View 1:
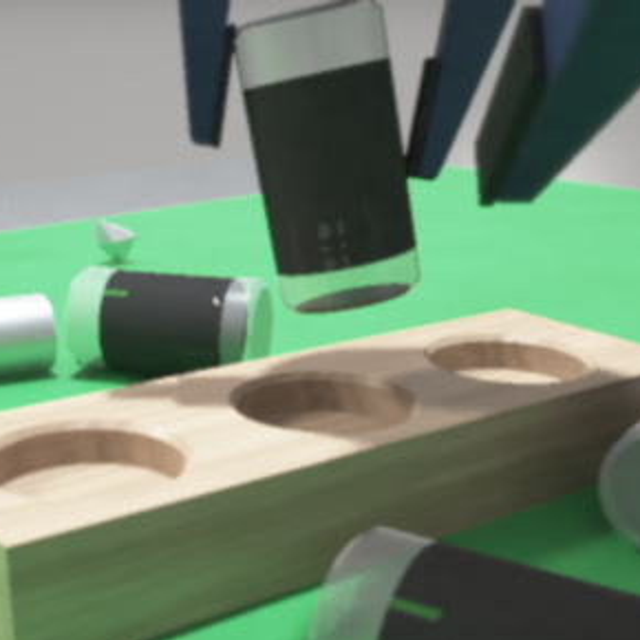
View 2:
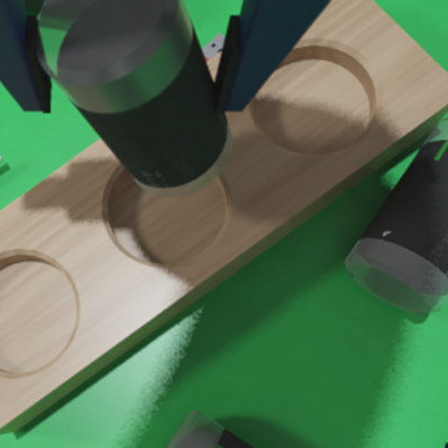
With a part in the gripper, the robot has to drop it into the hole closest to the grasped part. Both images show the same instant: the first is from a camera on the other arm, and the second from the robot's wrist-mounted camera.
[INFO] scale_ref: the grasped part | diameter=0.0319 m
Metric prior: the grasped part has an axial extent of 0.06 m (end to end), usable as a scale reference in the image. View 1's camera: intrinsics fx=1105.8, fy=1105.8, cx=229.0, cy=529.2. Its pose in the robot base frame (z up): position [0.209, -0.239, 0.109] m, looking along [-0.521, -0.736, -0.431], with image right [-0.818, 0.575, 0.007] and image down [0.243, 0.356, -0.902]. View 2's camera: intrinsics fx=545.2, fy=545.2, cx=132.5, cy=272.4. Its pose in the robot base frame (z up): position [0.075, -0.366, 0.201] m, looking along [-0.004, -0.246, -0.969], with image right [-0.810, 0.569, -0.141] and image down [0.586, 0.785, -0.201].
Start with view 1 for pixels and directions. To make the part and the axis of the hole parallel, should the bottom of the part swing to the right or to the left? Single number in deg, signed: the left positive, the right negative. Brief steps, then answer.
Bottom at (352, 298)
50 mm back along its center line: (313, 65)
If it were straight, that would be at (365, 59)
The difference has a component of 51.7 px to the left
At about 4.78 px/mm, that's 51.7 / 4.78 = 10.8 mm
Its upper end leans asin(10.8 / 50) = 12° that way, so its bottom points to the right
Final answer: +12
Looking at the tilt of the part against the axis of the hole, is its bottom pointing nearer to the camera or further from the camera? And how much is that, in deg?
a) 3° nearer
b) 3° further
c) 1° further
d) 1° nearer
a
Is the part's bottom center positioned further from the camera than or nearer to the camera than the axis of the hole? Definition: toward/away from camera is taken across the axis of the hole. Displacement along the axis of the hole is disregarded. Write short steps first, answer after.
View 1: bottom at (352, 298), hole at (323, 400)
View 2: bottom at (180, 151), hole at (165, 204)
Let g be the gap along the axis, d the offset away from view 1's camera, and s the offset to the right in view 1
s ≈ 5.3 mm
In view 1 it looks 23.2 mm out along the axis: 0.95 g + 0.32 d = 23.2
In view 2 it looks 14.1 mm out along the axis: 0.33 g + 0.89 d - 0.31 s = 14.1
Solving: g = 21.1 mm, d = 9.9 mm
Final answer: Further
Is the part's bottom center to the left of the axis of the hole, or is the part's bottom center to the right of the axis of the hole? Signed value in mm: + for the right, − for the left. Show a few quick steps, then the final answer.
Bottom at (352, 298), hole at (323, 400)
Gap along the axis ≈ 21.2 mm
Pushed straight in, it lands at (347, 387)
Its miss has a component of 23.1 px to the right
Scale that way ≈ 4.33 px/mm
Offset = 23.1 / 4.33 = 5.3 mm
Final answer: +5.3
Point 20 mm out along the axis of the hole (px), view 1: (327, 313)
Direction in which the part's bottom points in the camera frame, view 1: [0.20, 0.91, 0.35]
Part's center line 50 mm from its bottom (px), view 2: (118, 43)
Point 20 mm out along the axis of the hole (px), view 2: (160, 182)
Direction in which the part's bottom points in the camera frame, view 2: [0.35, 0.27, 0.90]
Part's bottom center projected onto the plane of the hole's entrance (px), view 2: (183, 177)
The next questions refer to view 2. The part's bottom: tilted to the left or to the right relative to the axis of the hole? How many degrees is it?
Right, 11°
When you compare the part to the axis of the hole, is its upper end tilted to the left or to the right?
Left
